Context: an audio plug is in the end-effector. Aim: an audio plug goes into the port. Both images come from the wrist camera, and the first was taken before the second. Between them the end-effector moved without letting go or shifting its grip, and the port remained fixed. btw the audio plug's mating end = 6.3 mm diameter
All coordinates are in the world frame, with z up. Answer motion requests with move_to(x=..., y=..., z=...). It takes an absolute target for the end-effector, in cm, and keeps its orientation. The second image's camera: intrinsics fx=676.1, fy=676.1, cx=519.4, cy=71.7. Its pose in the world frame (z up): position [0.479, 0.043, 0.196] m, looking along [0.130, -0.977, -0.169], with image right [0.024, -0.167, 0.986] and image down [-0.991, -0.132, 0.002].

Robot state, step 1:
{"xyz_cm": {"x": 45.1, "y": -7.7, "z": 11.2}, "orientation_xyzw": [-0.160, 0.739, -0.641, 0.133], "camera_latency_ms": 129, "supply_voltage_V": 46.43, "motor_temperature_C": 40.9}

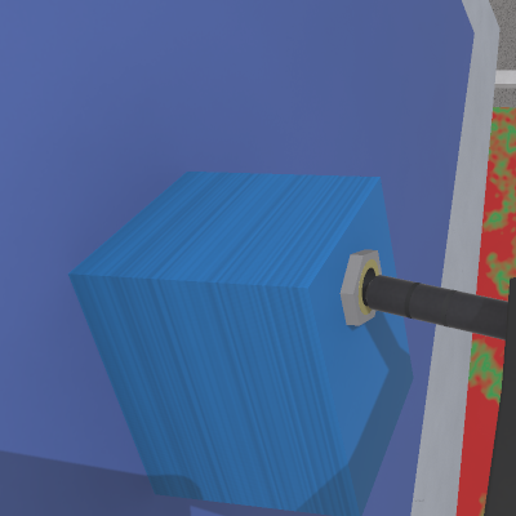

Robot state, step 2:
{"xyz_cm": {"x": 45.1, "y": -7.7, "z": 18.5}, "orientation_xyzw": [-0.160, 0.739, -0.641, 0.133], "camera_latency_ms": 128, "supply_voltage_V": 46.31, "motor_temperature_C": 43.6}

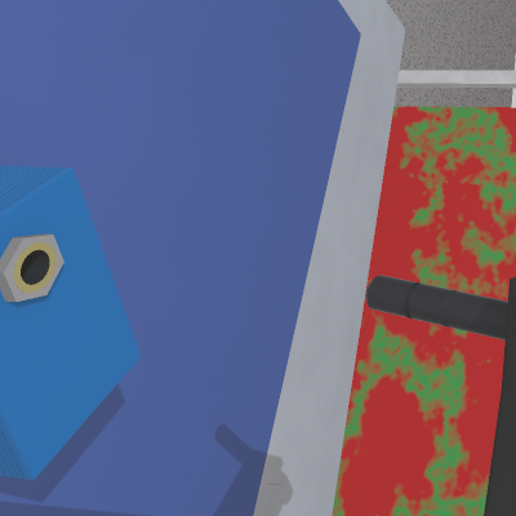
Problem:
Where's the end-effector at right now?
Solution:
{"x": 45.1, "y": -7.7, "z": 18.5}
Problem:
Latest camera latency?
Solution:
128 ms
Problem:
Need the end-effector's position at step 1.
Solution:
{"x": 45.1, "y": -7.7, "z": 11.2}
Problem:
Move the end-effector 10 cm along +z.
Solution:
move_to(x=45.1, y=-7.7, z=28.5)
